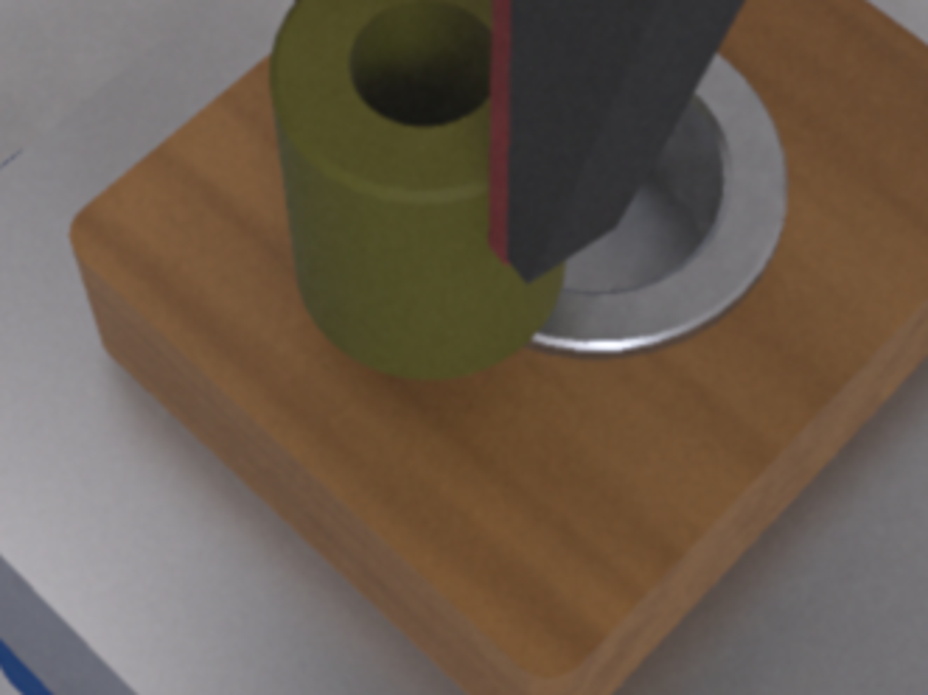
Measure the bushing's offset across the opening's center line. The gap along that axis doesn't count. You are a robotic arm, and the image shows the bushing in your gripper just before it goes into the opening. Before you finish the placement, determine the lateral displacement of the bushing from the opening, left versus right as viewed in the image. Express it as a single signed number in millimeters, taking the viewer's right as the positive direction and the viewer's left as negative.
-13.0 mm
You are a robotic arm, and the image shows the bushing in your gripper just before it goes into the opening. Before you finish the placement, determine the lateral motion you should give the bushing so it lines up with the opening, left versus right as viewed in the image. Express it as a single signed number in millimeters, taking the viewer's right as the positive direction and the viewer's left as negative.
+13.0 mm
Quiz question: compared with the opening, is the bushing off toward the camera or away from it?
Toward it
